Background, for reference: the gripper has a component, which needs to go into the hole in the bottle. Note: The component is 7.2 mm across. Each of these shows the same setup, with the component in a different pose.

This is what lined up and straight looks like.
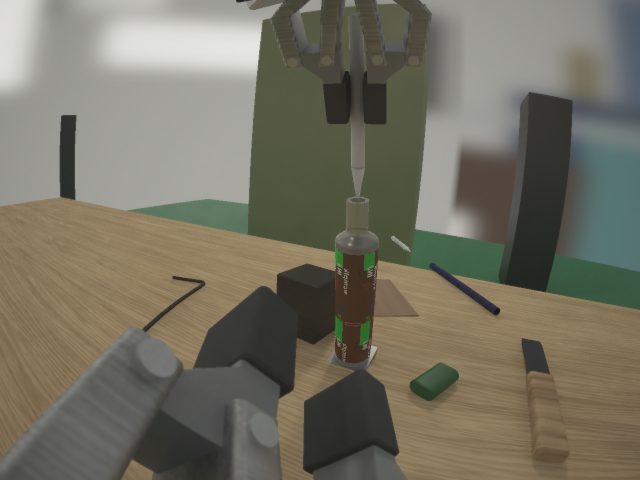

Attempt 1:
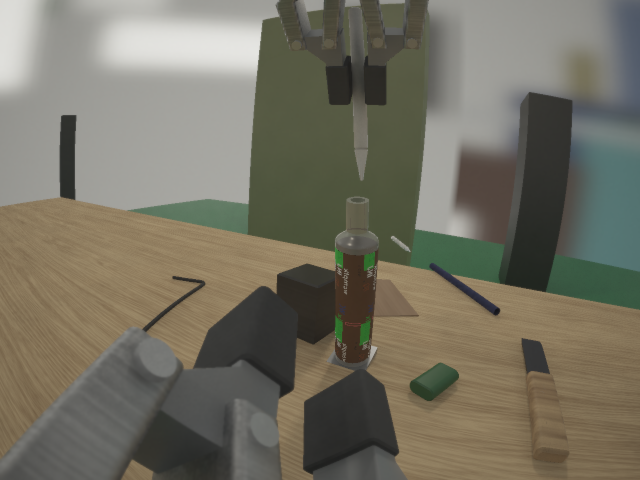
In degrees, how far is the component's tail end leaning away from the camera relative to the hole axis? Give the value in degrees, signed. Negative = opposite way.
10

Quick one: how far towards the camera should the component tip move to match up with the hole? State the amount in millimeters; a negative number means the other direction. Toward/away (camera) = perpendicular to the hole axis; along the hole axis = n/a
1.1

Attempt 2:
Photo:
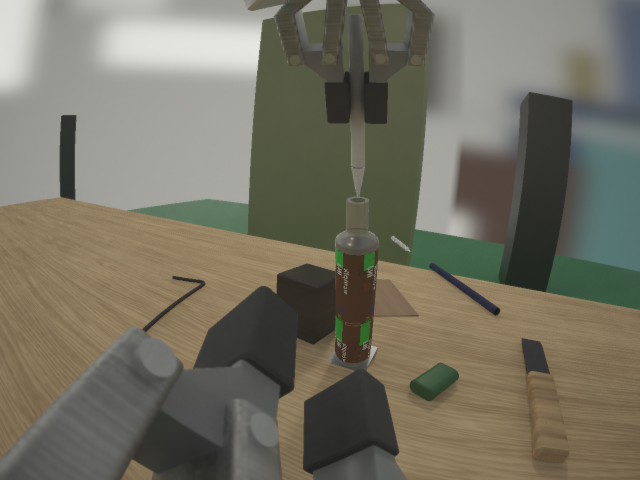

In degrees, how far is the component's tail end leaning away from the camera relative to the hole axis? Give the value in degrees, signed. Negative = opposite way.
-3

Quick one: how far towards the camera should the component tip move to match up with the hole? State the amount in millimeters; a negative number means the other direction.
2.2

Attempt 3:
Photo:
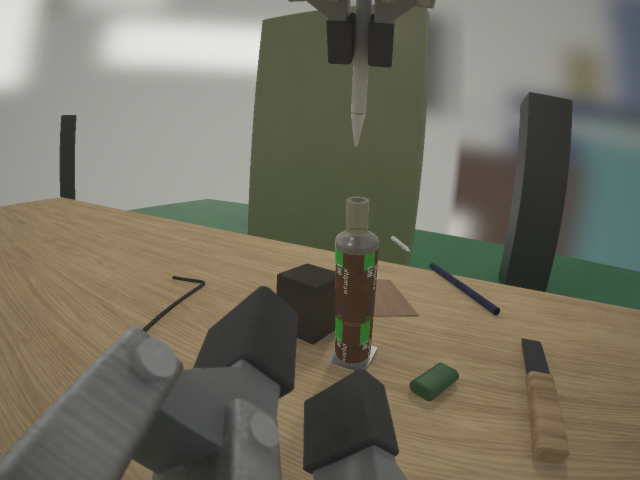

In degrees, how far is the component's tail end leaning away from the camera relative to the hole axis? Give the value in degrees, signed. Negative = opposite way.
-4

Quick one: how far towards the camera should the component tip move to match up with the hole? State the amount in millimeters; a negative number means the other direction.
-4.0

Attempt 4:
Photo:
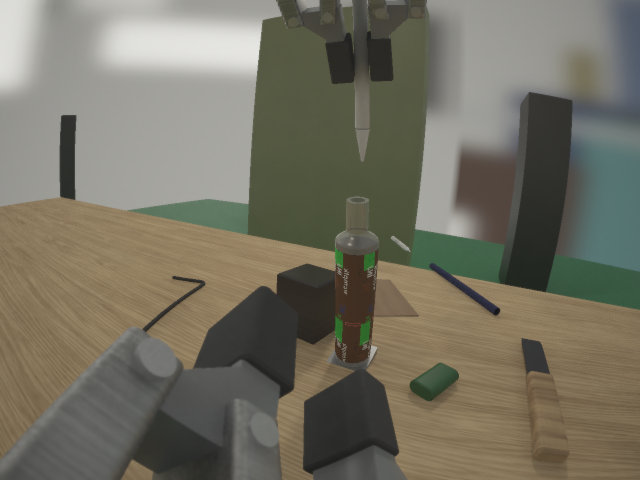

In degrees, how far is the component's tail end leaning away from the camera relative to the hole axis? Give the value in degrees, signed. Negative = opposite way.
0

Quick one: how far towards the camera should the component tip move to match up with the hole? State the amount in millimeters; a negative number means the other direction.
-0.2
